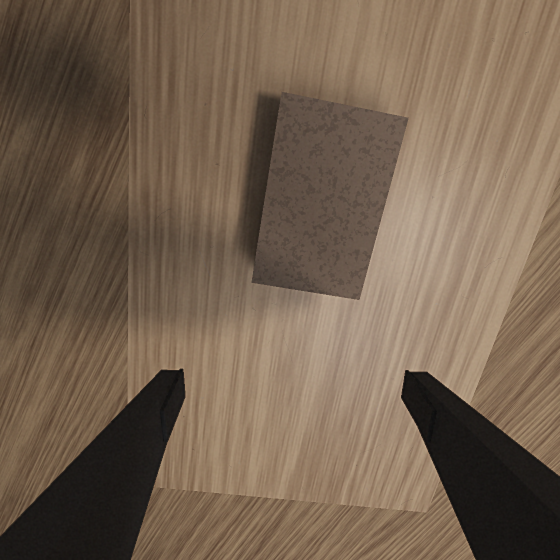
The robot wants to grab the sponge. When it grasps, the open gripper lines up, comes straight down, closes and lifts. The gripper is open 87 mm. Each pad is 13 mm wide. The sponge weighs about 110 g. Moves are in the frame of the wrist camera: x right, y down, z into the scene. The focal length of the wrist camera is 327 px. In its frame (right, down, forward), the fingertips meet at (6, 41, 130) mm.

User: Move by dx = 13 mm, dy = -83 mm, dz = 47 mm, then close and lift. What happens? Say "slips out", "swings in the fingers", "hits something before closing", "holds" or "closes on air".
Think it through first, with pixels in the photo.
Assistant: Open fingertips: (233, 201) and (393, 205)
Their height above the table: 7 mm
Way in: clear.
The fingers overlap it by 19 mm from their tips.
Width at the pads: 60 mm
Once gripped, the pads press on it about 10° from head-on.
Weight: about 110 g
Center of mass: (320, 203), 1 mm horizontally from the middle of where it's gripped
The pads can hold that.
Answer: holds

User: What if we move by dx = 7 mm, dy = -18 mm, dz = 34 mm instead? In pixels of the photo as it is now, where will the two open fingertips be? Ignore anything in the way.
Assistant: (218, 325) and (390, 327)

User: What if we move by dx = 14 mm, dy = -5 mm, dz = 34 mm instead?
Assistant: (231, 351) and (404, 353)
